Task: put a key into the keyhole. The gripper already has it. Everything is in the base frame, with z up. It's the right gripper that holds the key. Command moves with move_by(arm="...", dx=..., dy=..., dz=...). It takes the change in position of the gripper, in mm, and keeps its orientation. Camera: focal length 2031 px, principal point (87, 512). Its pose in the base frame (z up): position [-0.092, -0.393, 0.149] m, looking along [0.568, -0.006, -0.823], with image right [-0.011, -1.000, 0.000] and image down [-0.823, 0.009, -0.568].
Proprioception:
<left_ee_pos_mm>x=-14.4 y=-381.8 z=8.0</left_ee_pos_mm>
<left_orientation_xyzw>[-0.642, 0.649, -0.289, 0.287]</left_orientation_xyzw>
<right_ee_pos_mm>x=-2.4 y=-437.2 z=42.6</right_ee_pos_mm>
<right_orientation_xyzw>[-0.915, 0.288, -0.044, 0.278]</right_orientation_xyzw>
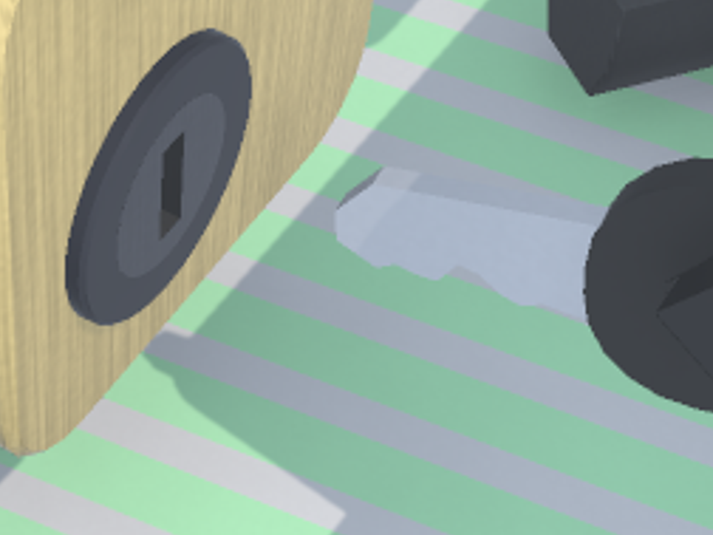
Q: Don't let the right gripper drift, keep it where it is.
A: move_by(arm="right", dx=0.0, dy=0.0, dz=0.0)
